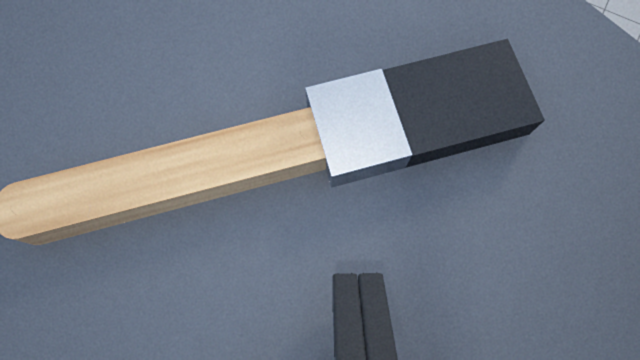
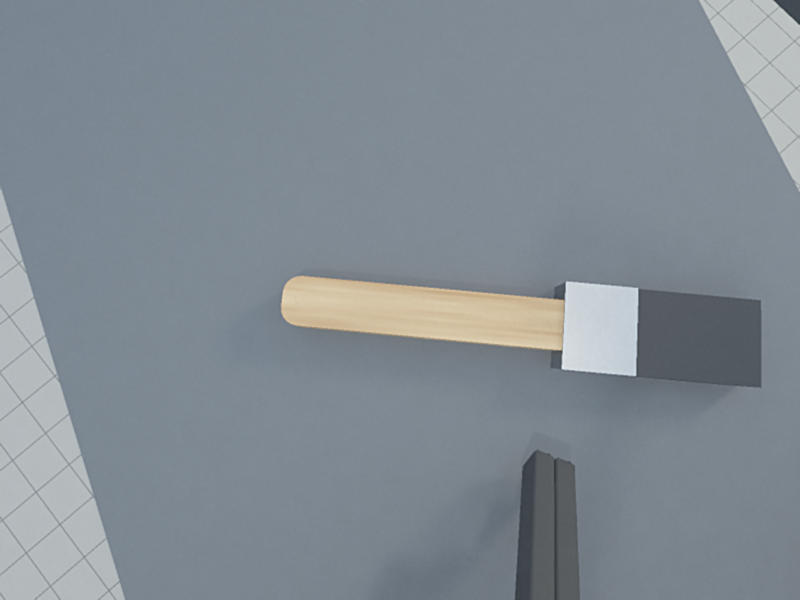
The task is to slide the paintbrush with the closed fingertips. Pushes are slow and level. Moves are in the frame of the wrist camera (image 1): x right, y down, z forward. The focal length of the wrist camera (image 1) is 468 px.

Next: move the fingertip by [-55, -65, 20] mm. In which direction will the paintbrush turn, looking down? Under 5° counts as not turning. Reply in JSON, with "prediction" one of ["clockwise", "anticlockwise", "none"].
{"prediction": "clockwise"}
